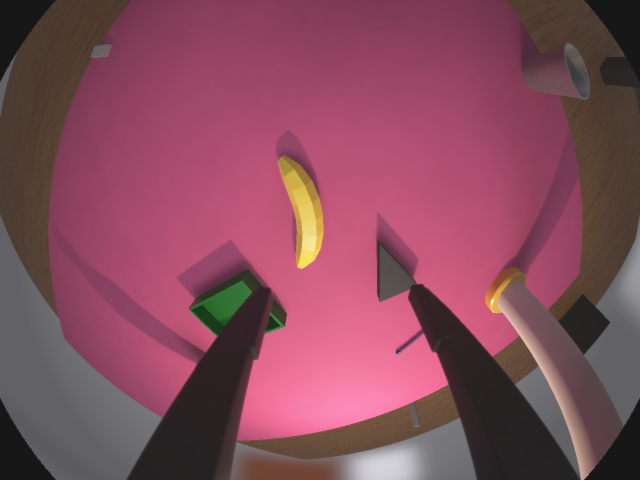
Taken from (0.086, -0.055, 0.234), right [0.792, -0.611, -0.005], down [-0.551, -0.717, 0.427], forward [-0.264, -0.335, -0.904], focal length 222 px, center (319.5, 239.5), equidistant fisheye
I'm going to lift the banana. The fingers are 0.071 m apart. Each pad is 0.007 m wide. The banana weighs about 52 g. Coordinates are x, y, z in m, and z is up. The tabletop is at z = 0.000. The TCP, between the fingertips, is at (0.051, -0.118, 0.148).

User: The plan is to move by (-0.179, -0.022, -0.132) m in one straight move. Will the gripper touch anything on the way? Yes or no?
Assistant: Yes

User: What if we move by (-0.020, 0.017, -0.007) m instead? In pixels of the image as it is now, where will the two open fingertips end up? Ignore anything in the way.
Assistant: (229, 282) and (359, 283)

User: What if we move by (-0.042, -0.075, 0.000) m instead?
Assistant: (303, 378) and (395, 373)

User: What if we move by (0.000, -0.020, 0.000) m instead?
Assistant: (297, 316) and (421, 311)

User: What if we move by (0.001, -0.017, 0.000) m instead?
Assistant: (296, 313) and (422, 307)

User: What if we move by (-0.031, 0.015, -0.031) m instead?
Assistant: (233, 271) and (341, 272)

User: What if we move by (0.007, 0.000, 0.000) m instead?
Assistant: (282, 288) and (420, 284)

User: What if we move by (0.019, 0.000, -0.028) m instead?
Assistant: (303, 249) and (418, 247)

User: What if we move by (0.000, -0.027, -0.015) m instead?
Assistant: (307, 306) and (417, 302)
